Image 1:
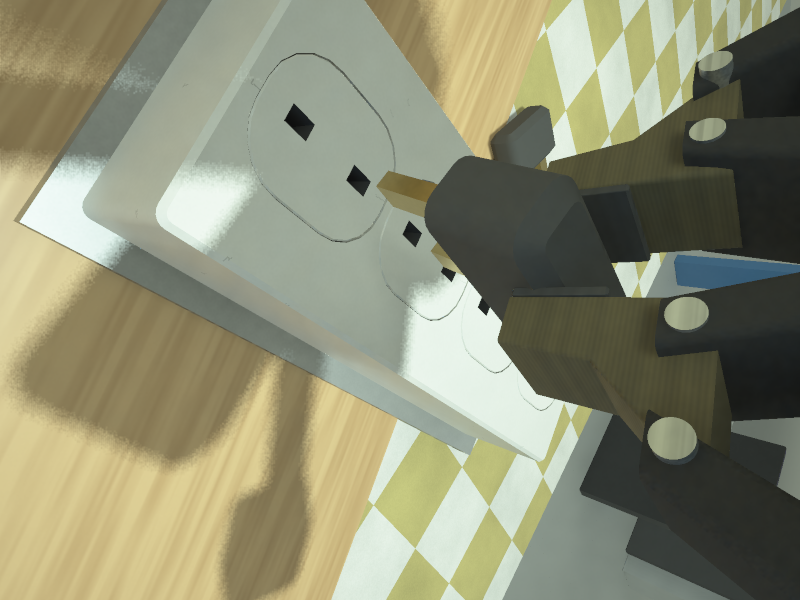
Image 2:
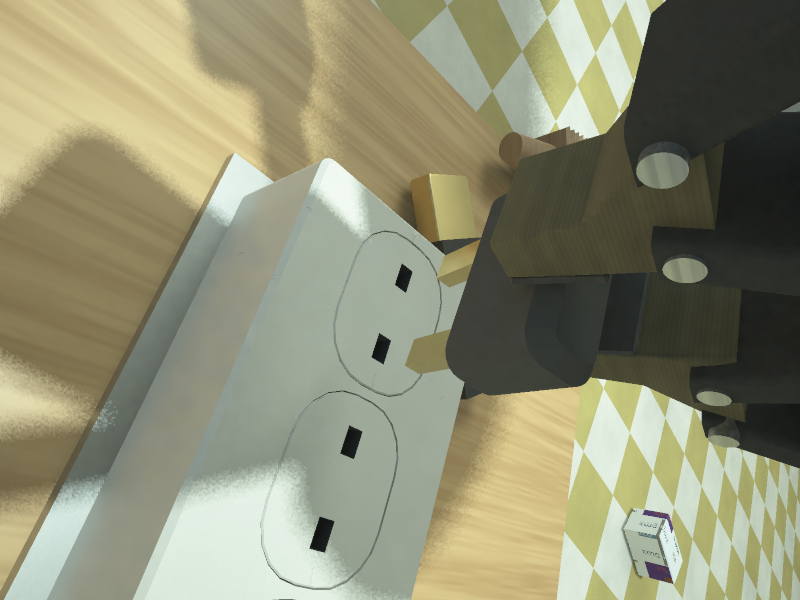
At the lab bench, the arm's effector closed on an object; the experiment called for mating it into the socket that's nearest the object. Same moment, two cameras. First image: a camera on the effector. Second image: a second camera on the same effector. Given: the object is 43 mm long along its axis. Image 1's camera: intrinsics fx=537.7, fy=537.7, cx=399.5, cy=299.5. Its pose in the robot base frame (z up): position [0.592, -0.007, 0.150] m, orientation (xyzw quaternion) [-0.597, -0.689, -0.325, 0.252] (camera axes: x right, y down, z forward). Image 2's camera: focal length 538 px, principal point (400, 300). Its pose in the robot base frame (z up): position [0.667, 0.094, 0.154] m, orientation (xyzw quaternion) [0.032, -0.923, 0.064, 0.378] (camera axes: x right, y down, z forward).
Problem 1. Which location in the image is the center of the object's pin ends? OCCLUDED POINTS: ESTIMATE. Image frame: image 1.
(416, 222)
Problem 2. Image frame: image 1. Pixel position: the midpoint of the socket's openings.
(331, 153)
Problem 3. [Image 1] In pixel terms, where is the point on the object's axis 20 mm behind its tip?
(485, 247)
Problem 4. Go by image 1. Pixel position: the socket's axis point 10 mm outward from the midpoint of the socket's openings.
(359, 152)
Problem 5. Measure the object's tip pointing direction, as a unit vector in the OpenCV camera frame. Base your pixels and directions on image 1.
[-0.61, -0.34, 0.71]
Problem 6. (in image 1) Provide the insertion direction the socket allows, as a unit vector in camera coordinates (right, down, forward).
[-0.74, -0.15, 0.66]
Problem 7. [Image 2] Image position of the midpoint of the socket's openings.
(392, 312)
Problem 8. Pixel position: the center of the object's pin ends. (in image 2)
(431, 312)
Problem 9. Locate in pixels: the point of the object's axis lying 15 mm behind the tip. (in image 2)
(475, 298)
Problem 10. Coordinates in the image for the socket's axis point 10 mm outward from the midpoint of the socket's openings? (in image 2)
(419, 309)
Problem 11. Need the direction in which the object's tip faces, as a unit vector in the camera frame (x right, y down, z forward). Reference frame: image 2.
[-0.54, 0.22, 0.82]
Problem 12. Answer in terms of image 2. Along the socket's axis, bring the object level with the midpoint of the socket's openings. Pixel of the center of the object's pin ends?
(351, 321)
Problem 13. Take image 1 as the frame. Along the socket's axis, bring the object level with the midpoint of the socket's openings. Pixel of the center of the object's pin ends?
(332, 216)
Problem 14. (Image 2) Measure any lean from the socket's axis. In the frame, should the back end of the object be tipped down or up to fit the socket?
down
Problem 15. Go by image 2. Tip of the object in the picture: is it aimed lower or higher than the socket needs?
lower
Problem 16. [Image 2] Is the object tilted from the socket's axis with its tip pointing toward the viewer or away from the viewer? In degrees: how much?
Away, 11 deg
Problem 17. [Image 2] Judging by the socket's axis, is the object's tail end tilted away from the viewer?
No
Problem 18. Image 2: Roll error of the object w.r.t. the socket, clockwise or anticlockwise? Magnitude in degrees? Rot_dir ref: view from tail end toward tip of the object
Clockwise, 4 deg
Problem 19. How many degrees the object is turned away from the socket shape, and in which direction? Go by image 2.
4° clockwise
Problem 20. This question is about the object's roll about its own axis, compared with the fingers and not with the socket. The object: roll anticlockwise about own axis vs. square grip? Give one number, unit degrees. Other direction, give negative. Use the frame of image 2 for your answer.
4
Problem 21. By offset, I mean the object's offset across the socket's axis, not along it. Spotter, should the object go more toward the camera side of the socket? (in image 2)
No
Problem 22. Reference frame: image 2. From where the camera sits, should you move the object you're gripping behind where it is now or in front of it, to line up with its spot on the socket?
Behind
